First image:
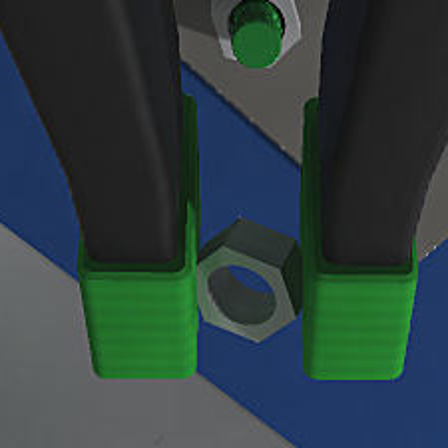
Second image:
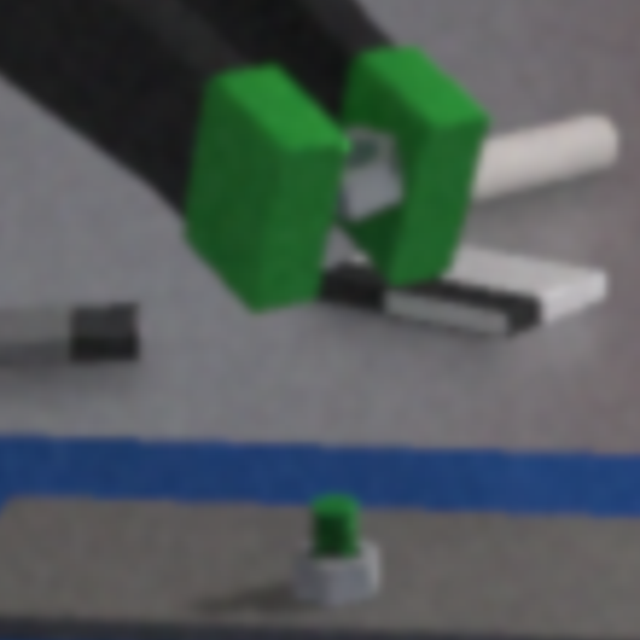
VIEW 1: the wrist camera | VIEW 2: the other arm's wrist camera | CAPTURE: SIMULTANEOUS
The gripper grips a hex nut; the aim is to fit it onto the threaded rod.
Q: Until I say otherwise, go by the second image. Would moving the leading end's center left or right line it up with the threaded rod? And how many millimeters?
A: 3.8 mm left

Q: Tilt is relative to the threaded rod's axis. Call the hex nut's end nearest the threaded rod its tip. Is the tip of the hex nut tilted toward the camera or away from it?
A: away

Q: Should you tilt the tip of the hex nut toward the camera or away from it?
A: toward

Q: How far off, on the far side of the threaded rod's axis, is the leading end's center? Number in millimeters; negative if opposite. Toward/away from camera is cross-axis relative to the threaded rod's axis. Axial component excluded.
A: -5.3

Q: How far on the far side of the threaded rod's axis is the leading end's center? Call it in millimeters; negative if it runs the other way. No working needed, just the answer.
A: -5.3

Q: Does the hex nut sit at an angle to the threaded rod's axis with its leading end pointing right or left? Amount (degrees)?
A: 12° right

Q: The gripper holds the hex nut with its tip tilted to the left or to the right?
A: The tip is tilted to the right.
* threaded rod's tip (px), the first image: (256, 45)
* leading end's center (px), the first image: (259, 263)
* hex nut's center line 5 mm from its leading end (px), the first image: (241, 295)
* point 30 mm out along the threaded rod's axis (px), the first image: (257, 159)
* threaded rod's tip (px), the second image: (333, 502)
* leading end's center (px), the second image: (359, 193)
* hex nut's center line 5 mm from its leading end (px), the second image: (349, 156)
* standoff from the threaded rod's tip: 39.1 mm
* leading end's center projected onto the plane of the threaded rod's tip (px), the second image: (365, 517)
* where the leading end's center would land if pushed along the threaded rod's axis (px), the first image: (258, 98)

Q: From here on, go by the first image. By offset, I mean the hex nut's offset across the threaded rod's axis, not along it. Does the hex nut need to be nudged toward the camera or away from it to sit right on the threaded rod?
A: Toward it

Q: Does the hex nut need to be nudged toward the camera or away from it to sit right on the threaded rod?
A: Toward it
